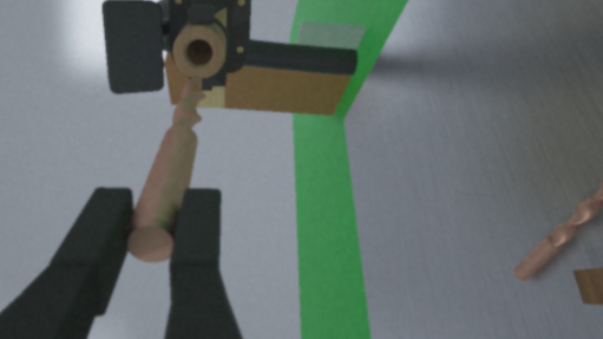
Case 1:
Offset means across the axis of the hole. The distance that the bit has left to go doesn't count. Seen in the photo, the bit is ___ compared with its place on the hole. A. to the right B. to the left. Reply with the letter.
B

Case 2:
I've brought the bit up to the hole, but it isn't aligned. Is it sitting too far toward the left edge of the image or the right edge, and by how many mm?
The left edge, 1 mm

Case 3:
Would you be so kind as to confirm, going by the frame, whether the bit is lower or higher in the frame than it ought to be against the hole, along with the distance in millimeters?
Lower, 13 mm
